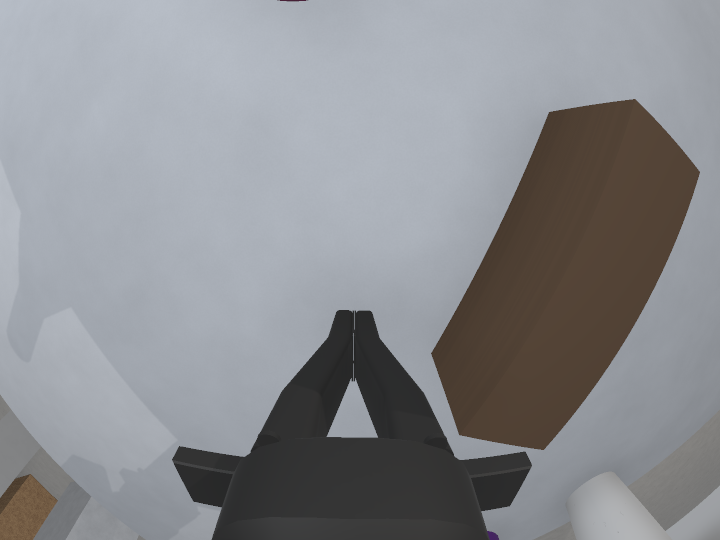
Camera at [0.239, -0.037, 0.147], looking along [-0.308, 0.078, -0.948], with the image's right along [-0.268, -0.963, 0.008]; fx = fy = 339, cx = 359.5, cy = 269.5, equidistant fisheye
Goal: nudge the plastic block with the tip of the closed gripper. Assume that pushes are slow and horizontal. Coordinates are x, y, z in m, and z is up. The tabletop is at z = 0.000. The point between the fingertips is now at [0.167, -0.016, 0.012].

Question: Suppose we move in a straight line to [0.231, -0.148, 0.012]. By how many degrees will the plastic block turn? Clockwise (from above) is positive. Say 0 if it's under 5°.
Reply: 18

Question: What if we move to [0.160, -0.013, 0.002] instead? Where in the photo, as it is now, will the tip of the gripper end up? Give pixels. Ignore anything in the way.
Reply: [353, 334]

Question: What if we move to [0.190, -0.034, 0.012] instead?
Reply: [379, 274]
